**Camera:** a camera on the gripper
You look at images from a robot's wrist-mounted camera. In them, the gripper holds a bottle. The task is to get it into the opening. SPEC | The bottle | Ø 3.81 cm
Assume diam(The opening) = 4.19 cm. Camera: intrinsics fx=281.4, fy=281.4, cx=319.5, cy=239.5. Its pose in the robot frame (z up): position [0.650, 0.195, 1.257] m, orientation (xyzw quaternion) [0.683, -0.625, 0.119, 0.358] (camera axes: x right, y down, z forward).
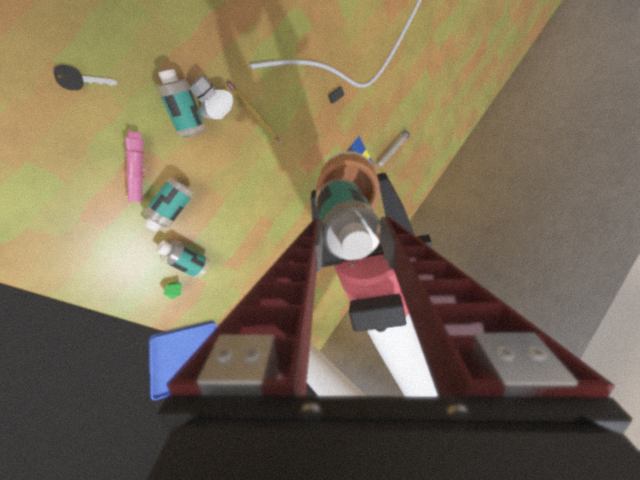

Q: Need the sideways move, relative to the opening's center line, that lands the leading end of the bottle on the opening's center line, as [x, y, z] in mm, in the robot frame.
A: [6.3, -3.5, 5.3]
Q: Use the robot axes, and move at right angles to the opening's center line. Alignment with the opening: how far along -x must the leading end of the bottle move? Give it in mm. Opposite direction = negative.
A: -6.3
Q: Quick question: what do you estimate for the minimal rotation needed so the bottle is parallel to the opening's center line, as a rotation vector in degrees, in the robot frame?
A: [-10, -5, 0]
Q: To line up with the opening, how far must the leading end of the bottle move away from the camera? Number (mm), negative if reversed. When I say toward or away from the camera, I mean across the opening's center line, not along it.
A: -5.6
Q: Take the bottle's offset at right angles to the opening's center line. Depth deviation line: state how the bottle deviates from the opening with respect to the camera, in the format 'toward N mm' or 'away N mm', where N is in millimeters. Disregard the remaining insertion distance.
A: away 5.6 mm
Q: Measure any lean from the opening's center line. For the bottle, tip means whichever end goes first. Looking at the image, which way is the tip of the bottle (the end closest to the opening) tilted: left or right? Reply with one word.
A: left
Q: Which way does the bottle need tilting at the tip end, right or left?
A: Right
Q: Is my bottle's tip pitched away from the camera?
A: Yes.
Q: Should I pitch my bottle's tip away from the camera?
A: No.
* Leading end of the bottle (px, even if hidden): (338, 199)
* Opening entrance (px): (347, 192)
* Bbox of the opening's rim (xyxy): [322, 167, 373, 215]
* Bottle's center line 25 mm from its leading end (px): (343, 211)
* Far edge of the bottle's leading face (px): (337, 218)
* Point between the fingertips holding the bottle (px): (351, 229)
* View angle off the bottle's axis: 23°
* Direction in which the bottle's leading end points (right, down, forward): [-0.09, -0.48, 0.87]
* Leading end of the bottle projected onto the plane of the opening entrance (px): (338, 198)
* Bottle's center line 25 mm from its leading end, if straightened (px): (336, 212)
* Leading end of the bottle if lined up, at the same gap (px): (347, 194)
